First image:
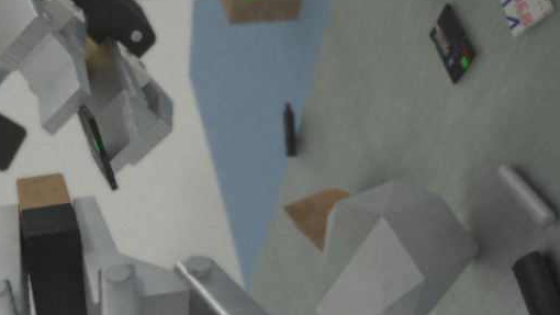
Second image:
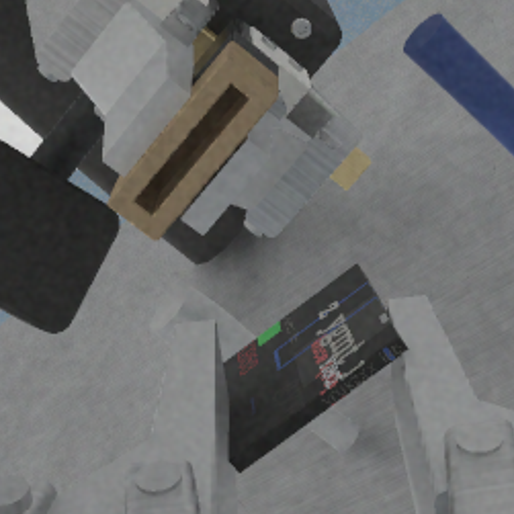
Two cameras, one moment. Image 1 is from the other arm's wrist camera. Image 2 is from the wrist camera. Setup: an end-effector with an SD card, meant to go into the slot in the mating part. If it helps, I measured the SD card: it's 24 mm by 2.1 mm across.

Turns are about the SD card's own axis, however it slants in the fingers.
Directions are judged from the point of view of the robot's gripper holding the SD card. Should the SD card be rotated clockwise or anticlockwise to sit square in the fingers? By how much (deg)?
clockwise, 30 deg
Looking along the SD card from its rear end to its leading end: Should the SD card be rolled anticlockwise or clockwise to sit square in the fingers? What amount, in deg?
clockwise, 30 deg
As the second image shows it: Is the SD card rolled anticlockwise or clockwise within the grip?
anticlockwise
